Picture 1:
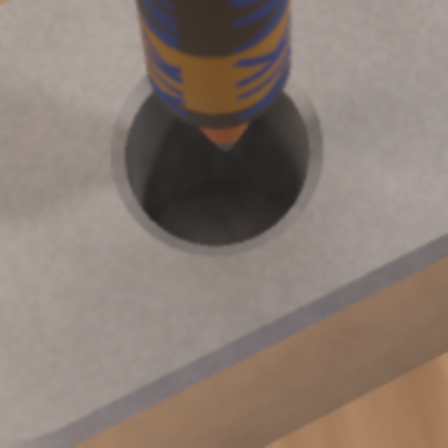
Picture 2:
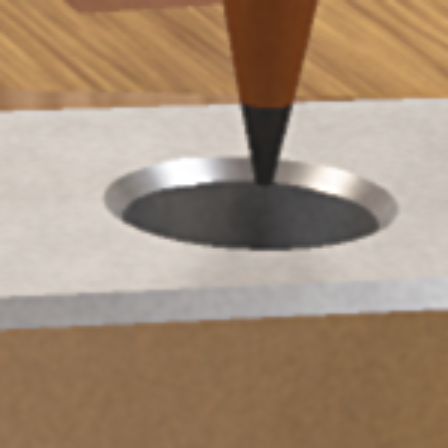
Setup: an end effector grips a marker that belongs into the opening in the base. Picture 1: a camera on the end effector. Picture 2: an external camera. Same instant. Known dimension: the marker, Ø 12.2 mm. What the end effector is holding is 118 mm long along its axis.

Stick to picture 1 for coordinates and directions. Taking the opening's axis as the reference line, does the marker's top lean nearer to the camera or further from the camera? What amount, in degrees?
0°

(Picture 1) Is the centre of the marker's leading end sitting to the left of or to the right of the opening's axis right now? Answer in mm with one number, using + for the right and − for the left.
0.8

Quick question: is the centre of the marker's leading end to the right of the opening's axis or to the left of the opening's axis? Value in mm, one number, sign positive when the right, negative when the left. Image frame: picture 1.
0.8

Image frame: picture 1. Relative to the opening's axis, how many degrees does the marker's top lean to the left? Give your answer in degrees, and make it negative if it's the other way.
0

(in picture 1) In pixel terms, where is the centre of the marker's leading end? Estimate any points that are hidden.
(225, 144)

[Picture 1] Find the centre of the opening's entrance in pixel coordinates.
(217, 148)

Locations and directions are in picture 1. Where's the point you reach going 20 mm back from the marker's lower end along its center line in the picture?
(219, 70)

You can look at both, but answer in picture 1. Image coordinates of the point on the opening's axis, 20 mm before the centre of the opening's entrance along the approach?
(210, 77)

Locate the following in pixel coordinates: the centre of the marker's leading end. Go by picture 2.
(263, 183)

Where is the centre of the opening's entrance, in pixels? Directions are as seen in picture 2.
(251, 202)

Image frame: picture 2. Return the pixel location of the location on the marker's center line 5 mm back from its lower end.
(266, 110)

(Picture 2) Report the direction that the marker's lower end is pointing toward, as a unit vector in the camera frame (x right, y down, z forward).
[-0.06, 0.90, 0.44]

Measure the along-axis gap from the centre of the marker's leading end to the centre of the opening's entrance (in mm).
1.4 mm

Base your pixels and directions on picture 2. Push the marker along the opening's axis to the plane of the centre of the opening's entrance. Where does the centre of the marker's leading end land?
(263, 203)

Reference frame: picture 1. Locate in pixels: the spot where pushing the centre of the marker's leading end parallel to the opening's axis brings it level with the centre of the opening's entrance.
(225, 149)
